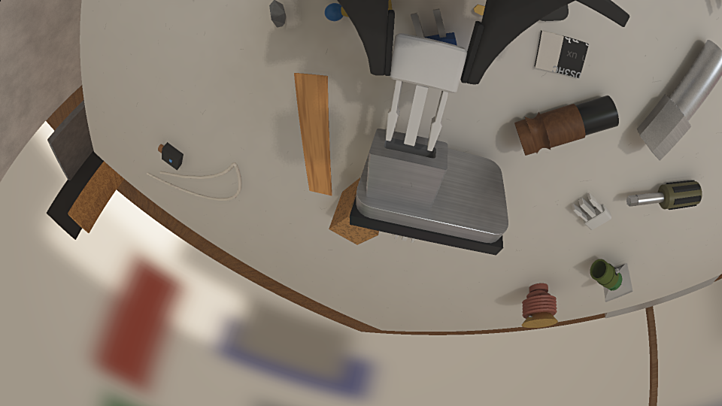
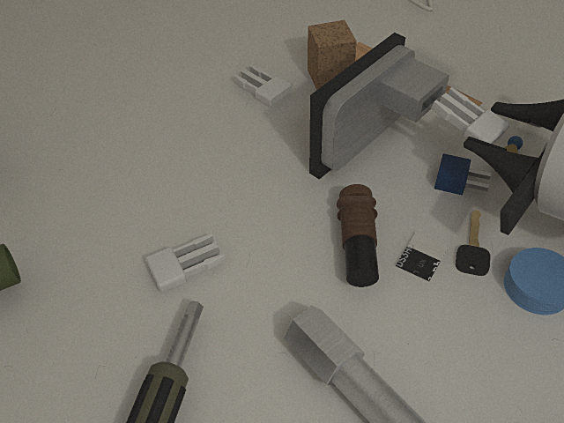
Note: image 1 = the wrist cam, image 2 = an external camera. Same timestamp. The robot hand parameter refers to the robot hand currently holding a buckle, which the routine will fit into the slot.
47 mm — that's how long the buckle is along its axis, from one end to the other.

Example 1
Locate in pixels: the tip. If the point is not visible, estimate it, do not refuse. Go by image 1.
(409, 141)

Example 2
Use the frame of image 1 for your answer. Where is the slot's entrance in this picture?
(410, 147)

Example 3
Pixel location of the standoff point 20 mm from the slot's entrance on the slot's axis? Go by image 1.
(418, 113)

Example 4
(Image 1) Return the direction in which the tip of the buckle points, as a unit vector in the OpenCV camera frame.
[-0.11, 0.72, 0.69]

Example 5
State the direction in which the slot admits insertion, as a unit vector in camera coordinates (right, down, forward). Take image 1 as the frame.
[-0.05, 0.57, 0.82]

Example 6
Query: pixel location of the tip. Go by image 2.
(441, 97)

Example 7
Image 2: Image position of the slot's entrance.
(432, 98)

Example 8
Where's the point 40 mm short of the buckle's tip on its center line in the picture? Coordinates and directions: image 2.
(488, 132)

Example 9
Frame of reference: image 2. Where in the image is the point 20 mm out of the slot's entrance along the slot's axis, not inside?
(457, 111)

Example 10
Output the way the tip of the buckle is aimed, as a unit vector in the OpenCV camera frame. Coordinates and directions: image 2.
[-0.71, -0.64, 0.29]

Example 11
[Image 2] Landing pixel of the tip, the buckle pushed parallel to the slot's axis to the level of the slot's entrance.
(433, 94)

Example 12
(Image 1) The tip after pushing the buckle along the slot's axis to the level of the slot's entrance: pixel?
(407, 151)

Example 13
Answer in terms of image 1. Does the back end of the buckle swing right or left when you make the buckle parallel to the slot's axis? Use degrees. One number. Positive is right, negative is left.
-0.7

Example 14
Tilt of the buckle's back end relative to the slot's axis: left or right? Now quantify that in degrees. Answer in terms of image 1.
Right, 0.7°

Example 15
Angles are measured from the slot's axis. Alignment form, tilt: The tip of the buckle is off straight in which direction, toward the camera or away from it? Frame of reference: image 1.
The tip is off straight by 11.5° toward the camera.

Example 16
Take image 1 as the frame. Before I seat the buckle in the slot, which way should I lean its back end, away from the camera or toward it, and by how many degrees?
Toward the camera, by 11.5 degrees.

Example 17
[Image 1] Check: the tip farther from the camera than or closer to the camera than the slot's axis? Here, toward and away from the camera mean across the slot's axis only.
Closer

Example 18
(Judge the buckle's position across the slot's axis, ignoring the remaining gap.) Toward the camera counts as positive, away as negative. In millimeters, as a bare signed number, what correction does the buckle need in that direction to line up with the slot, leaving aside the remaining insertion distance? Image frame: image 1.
-3.5

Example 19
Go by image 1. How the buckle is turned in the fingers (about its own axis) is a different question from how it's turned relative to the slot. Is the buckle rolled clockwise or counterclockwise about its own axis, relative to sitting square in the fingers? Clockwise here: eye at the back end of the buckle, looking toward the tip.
Clockwise

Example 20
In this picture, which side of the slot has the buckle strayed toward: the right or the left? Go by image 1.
It has strayed toward the left.

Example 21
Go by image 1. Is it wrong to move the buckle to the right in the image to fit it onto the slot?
No

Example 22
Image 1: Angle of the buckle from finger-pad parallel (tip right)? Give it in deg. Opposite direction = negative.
-5.7

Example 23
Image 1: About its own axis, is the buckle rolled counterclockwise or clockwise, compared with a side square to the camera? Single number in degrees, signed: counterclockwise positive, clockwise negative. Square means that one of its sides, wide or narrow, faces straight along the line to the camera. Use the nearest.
0.2

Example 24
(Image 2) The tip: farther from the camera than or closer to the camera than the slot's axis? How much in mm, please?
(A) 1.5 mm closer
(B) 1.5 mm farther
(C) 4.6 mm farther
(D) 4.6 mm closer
A

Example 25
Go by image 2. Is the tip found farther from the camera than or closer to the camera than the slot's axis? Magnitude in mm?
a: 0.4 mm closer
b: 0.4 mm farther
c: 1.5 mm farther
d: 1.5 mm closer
d
